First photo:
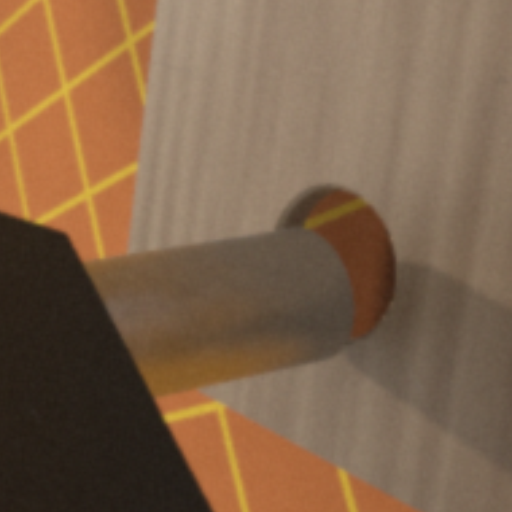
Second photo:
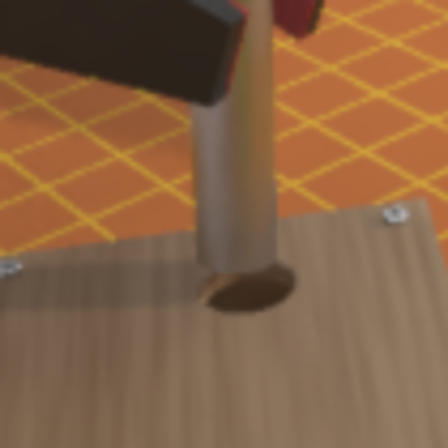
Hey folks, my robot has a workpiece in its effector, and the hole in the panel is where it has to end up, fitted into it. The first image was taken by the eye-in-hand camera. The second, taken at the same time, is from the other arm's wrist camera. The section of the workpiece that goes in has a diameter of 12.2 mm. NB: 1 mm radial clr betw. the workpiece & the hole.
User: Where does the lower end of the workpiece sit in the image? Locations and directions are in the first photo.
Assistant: [306, 293]
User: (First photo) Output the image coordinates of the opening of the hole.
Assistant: [330, 263]
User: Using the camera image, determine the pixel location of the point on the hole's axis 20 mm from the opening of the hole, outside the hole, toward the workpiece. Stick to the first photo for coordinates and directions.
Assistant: [166, 275]
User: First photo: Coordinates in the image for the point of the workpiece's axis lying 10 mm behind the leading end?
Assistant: [216, 310]
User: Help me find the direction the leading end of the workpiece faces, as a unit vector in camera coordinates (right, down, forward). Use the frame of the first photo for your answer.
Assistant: [0.91, -0.08, 0.42]
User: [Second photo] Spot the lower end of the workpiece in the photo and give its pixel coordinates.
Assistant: [236, 256]
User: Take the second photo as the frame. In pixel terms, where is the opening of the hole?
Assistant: [247, 285]
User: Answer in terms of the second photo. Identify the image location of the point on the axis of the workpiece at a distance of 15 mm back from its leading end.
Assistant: [233, 161]
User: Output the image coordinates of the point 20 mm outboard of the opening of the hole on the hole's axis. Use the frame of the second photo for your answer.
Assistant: [229, 167]
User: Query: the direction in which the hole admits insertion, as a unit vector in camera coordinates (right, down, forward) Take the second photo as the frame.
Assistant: [0.09, 0.81, 0.58]
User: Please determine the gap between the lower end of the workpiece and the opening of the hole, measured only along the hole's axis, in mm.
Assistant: 3.8
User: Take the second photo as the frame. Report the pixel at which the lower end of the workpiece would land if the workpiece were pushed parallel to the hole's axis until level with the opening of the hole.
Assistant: [240, 277]
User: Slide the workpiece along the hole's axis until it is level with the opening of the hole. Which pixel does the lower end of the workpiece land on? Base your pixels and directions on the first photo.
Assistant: [334, 291]
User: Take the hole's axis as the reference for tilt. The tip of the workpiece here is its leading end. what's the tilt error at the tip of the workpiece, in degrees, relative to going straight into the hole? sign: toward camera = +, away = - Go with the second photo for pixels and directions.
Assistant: +7.0°
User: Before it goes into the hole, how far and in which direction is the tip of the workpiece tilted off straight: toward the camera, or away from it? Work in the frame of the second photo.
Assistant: 7.0° toward the camera
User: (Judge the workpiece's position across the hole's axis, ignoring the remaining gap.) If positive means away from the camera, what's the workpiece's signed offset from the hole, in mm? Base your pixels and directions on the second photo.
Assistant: +2.4 mm
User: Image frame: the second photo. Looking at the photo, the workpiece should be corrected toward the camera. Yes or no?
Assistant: Yes
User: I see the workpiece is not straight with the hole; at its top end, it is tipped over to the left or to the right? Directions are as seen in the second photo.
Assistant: It is tipped to the right.
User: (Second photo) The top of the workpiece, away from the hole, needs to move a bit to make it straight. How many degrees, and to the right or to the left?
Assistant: 6.5° to the left
